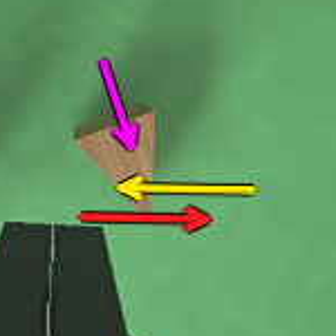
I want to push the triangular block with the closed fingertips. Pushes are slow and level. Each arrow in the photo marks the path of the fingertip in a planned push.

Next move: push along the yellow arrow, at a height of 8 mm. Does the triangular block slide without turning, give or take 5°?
No.

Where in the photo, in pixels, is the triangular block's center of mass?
(122, 150)

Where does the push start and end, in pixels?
From (252, 190) to (121, 187)
